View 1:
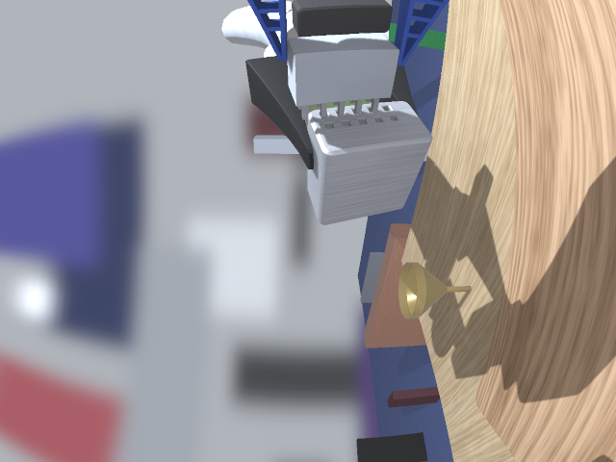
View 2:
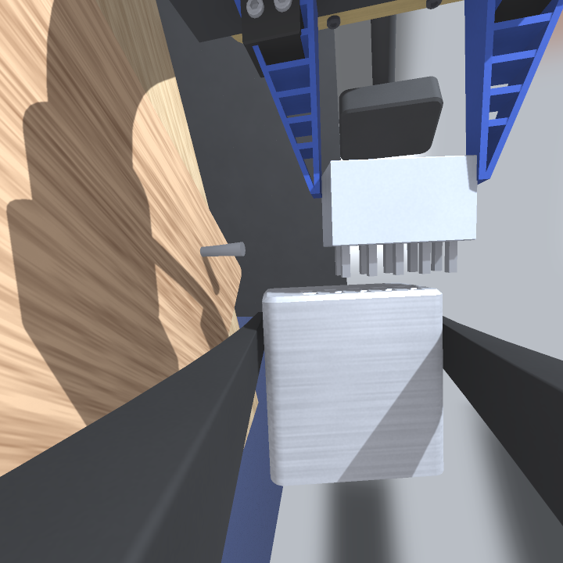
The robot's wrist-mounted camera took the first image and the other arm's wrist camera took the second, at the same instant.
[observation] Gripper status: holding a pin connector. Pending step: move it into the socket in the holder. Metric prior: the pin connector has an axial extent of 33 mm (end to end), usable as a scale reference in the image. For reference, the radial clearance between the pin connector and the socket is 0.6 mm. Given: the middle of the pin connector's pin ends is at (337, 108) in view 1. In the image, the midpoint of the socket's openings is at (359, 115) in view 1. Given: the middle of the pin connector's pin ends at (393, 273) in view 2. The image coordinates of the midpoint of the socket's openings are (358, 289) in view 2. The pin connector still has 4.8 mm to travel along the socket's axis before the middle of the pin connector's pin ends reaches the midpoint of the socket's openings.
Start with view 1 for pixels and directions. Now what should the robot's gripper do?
Move the pin connector 10.4 mm to the right and 3.0 mm away from the viewer. Then slide it straight in.
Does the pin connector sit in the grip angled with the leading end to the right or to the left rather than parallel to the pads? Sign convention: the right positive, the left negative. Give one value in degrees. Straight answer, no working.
0
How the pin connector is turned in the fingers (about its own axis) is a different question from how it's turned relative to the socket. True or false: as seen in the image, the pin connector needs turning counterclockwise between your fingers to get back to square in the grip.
False
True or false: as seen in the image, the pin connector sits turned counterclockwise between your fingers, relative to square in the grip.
True
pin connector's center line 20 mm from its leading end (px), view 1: (340, 69)
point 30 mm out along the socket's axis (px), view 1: (368, 60)
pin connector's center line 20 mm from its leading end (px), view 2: (392, 209)
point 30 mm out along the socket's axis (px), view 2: (355, 194)
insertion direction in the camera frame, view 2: [0.04, 1.00, 0.07]
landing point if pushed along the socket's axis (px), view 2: (393, 288)
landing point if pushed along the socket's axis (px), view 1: (337, 116)
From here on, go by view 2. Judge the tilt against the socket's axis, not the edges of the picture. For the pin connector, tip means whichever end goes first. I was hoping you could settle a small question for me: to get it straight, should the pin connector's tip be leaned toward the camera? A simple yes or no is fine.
Yes
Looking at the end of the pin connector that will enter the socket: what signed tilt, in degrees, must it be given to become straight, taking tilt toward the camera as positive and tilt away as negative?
2°
